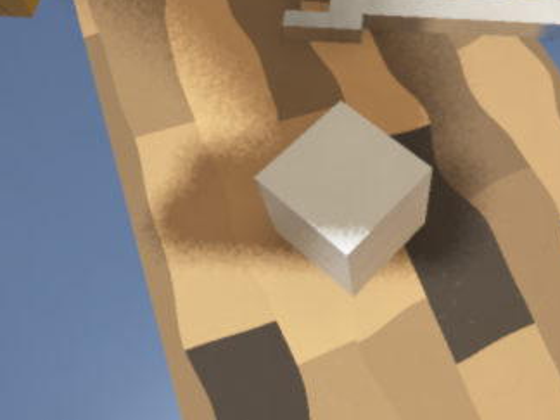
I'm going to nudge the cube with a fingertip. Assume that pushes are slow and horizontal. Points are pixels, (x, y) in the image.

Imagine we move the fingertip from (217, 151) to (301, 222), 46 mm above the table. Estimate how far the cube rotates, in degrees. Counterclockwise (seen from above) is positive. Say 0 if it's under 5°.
36
